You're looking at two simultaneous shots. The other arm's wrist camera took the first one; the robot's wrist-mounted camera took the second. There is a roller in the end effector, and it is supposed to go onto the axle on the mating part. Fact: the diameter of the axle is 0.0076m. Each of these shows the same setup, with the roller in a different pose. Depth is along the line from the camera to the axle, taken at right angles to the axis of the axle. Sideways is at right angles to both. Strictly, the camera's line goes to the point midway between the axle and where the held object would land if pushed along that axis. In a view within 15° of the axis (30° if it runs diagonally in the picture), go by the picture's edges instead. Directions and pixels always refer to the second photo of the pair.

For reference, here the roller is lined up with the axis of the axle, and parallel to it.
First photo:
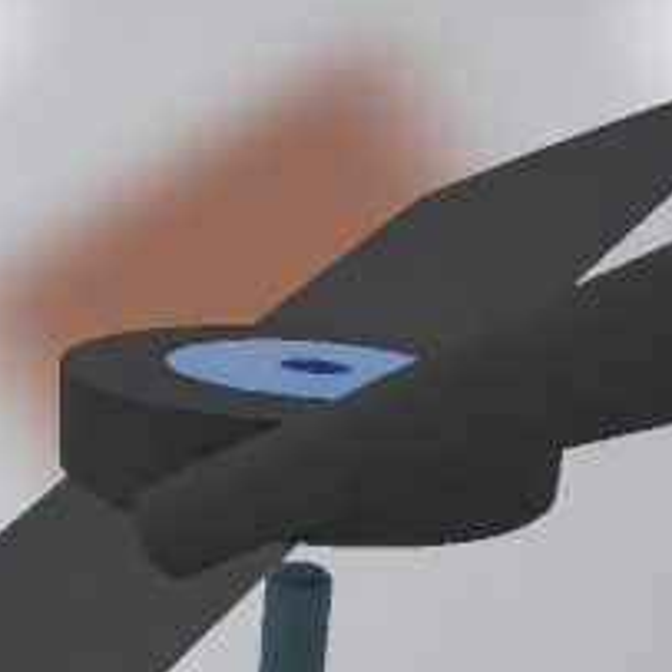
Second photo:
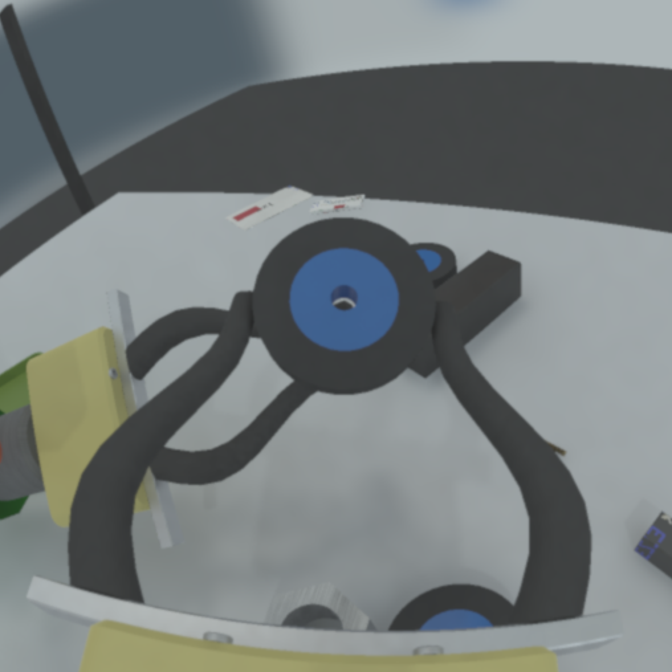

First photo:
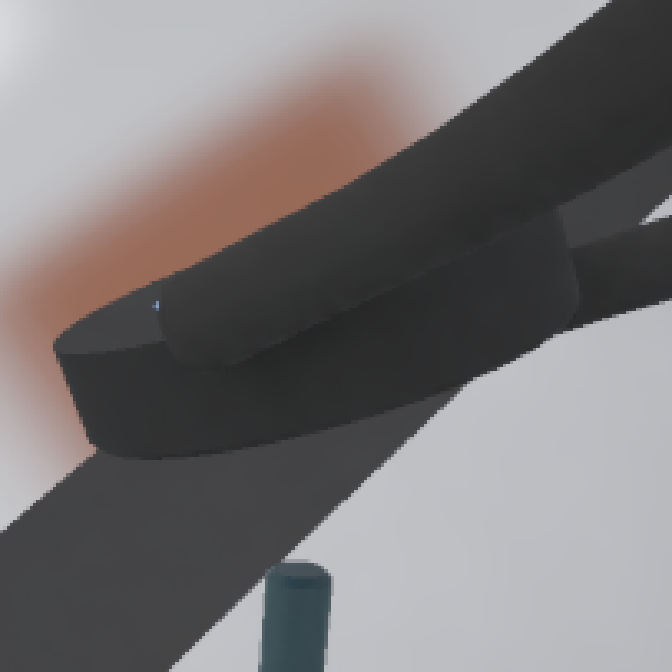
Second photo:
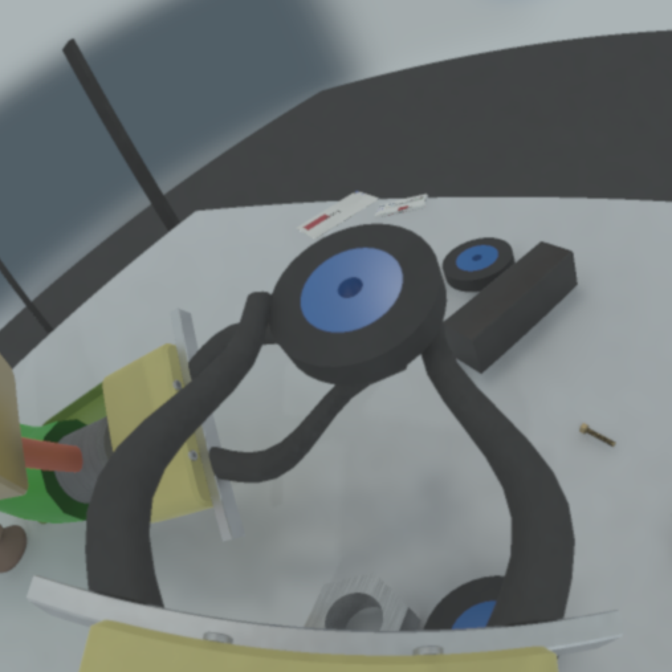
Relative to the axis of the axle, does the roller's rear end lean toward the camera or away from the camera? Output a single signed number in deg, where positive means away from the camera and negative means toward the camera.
21.3
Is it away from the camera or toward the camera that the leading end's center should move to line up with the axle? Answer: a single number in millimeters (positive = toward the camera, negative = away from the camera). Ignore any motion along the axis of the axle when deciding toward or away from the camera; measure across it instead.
-1.6
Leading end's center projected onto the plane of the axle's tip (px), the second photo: (372, 331)
